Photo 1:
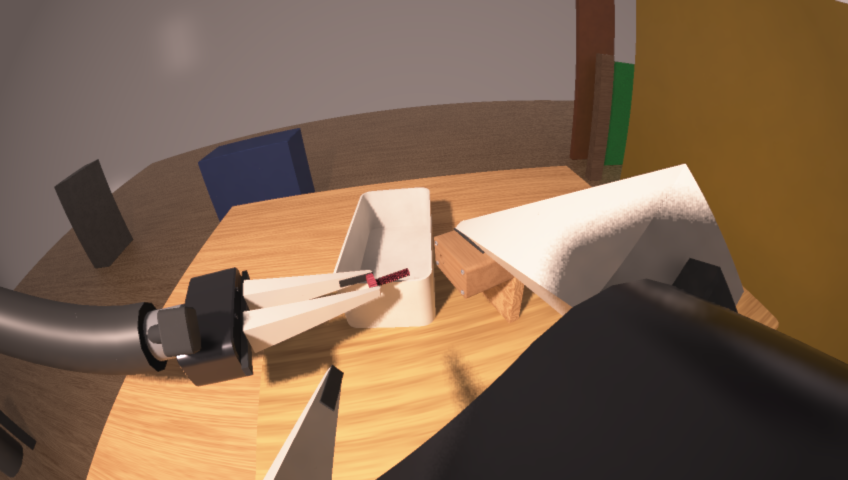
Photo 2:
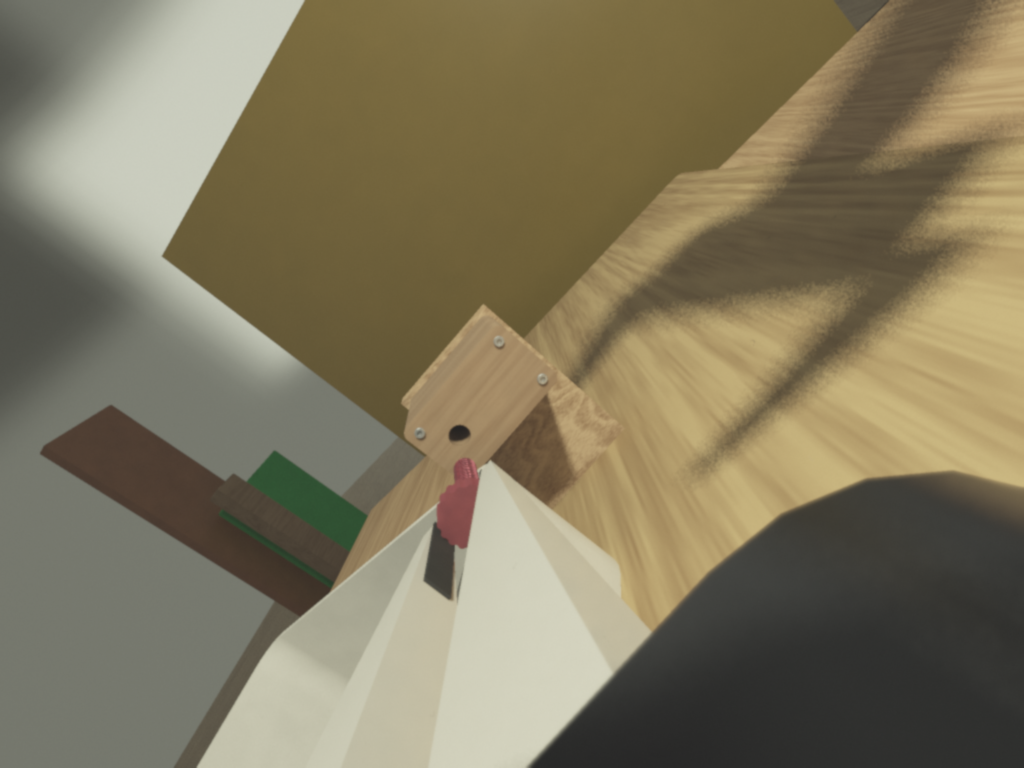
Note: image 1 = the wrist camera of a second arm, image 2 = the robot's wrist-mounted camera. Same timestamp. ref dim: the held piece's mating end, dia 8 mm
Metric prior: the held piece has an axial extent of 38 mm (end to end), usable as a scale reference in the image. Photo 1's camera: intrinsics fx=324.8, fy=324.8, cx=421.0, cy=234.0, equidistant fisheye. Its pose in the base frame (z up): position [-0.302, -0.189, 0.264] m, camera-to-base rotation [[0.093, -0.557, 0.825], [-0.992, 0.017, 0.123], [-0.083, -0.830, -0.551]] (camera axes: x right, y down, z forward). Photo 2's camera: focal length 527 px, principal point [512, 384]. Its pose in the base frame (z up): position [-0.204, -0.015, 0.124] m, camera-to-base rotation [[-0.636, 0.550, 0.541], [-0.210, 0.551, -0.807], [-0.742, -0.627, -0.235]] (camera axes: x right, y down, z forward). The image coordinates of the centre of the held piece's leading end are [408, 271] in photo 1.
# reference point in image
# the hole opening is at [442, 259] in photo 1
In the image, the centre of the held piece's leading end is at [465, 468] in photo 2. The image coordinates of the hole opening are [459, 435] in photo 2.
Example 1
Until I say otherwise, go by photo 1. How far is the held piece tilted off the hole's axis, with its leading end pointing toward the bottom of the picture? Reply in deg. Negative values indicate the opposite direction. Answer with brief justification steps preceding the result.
Leading end at [408, 271]
30 mm back along its center line: [377, 282]
If it were straight, that would be at [377, 282]
The difference has a component of 0.0 px toward the top of the picture
At about 1.13 px/mm, that's 0.0 / 1.13 = 0.0 mm
Its back end leans asin(0.0 / 30) = 0° that way
Answer: 0

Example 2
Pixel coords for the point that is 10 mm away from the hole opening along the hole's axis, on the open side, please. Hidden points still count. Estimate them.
[432, 262]

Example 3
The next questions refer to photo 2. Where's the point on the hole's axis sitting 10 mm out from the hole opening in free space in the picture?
[460, 443]

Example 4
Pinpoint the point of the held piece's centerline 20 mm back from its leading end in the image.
[468, 491]

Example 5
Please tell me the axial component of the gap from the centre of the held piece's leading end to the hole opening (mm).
34.0

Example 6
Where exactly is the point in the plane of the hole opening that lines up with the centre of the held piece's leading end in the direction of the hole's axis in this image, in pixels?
[460, 438]

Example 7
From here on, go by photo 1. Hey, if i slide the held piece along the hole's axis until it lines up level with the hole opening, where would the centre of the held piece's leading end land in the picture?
[441, 259]

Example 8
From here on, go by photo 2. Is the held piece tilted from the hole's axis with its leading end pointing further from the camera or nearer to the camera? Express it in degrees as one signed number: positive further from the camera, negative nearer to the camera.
0
